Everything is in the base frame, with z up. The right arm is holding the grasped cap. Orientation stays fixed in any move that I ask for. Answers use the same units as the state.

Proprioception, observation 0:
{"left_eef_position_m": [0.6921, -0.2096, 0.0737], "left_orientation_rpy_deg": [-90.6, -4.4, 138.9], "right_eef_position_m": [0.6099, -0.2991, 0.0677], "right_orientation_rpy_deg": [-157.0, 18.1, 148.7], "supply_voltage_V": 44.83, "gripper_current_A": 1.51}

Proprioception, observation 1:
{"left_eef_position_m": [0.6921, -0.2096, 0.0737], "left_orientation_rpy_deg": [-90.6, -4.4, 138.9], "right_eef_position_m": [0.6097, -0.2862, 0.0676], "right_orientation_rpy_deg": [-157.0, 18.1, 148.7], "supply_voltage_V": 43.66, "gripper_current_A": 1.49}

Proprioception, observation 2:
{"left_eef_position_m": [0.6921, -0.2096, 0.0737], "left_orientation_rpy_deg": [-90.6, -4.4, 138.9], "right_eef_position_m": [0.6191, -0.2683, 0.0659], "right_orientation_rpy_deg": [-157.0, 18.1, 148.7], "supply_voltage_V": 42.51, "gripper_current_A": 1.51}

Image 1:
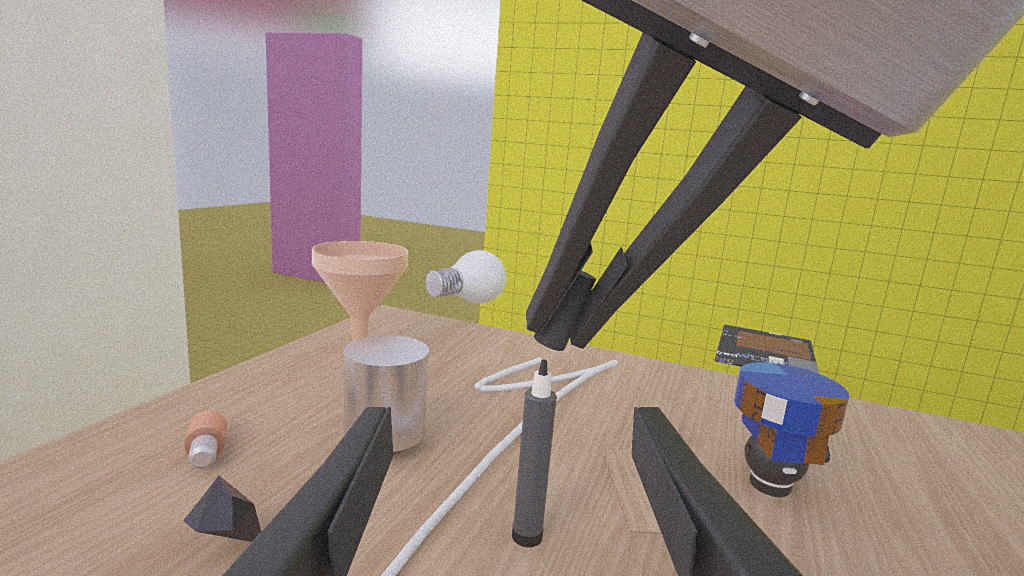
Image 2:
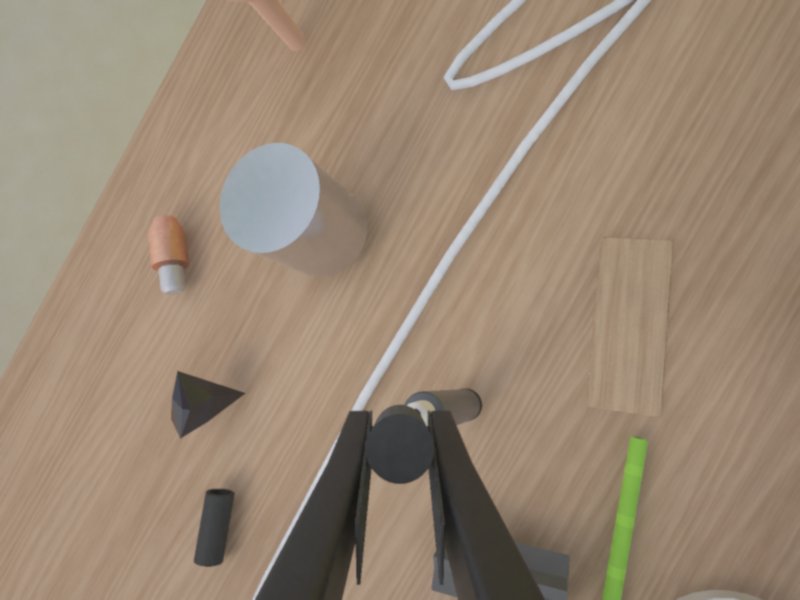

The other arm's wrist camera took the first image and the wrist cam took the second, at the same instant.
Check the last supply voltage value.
42.51 V

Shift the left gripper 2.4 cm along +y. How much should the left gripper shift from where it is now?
[0.0000, 0.0240, 0.0000]
